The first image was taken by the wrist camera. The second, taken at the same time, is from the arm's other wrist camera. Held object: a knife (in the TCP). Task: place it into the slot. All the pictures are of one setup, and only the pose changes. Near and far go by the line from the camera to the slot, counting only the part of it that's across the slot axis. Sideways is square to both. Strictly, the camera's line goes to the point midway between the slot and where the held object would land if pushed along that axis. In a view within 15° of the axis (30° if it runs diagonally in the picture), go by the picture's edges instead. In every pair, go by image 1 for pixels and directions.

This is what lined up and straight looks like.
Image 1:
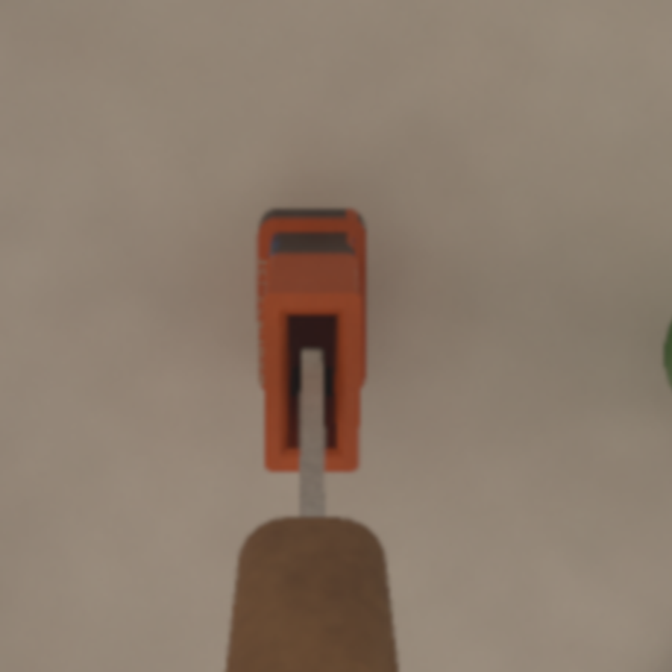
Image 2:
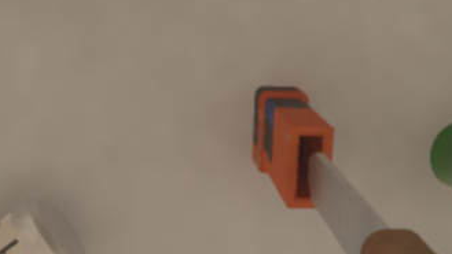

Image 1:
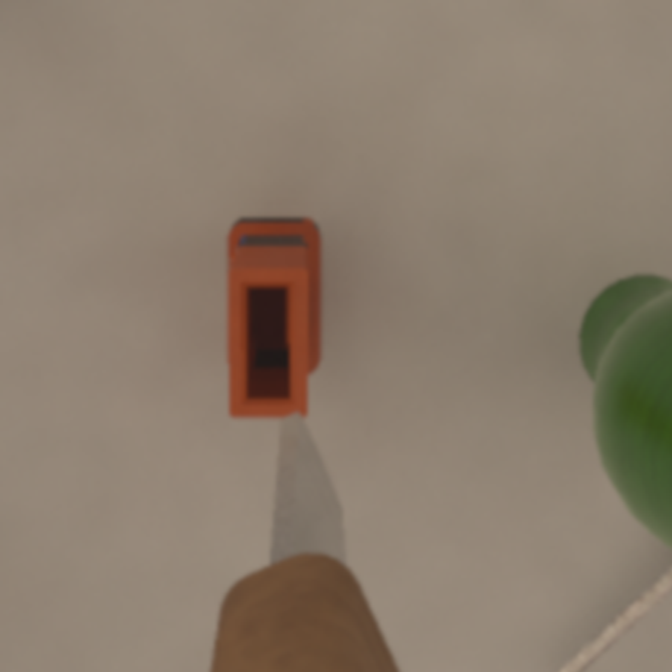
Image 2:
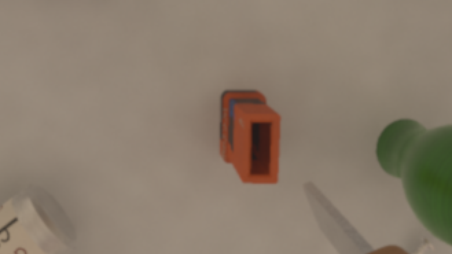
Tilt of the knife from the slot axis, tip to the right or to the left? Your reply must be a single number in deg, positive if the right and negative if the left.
0

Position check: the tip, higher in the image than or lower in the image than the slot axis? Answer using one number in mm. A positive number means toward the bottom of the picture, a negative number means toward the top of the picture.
+4.7
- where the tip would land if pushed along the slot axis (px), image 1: (312, 376)
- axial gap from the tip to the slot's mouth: 40.2 mm

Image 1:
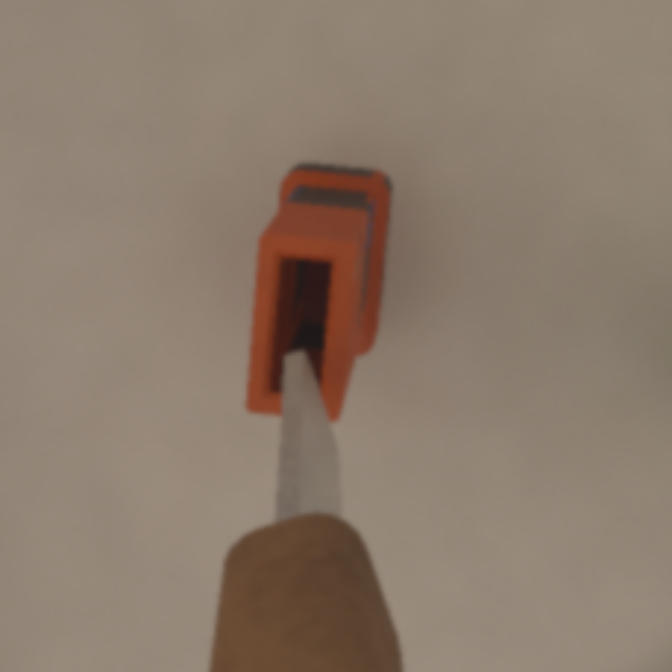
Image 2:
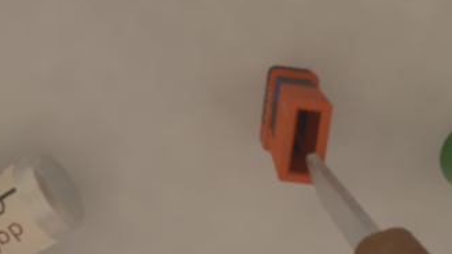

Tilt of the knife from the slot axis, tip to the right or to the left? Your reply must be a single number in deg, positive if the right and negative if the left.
-5

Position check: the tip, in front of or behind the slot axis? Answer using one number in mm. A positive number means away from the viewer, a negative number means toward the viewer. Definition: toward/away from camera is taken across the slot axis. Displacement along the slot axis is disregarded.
+5.4
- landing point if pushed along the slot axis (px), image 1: (313, 382)
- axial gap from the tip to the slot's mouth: 1.2 mm

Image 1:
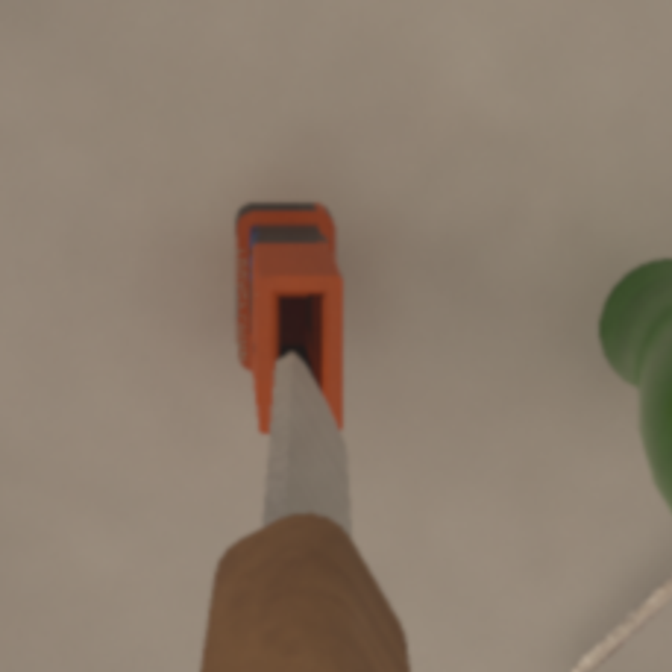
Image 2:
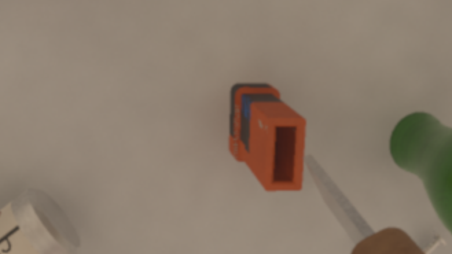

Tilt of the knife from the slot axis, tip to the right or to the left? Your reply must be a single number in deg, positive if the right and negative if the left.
+4

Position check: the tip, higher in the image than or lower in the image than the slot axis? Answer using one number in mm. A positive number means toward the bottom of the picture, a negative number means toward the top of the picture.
-3.3
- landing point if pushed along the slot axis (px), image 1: (299, 331)
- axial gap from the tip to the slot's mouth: 26.0 mm
